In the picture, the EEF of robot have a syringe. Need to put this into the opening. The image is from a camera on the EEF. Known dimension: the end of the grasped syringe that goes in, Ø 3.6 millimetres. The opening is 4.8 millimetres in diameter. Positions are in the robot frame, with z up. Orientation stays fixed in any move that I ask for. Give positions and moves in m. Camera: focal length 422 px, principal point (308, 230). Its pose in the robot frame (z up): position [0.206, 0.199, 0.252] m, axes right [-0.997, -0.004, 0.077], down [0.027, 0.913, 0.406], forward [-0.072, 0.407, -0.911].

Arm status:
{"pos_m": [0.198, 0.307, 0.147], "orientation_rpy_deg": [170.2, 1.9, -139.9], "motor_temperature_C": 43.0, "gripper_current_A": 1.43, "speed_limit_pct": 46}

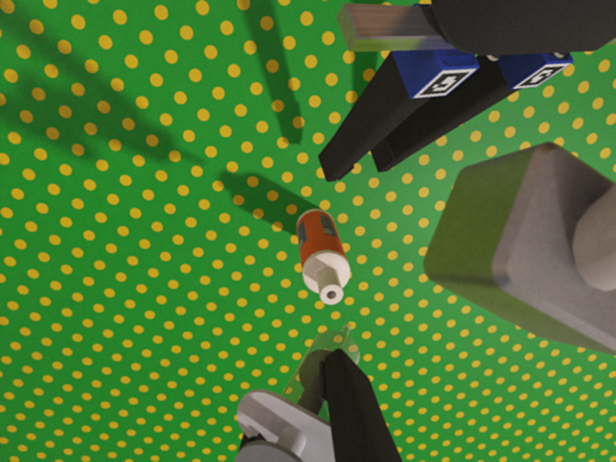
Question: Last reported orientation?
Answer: [170.2, 1.9, -139.9]

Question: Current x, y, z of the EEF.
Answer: [0.198, 0.307, 0.147]

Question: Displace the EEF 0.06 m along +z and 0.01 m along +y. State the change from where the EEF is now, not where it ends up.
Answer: [0.000, 0.010, 0.060]

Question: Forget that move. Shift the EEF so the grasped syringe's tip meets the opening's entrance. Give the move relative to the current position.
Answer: [0.004, 0.000, -0.024]
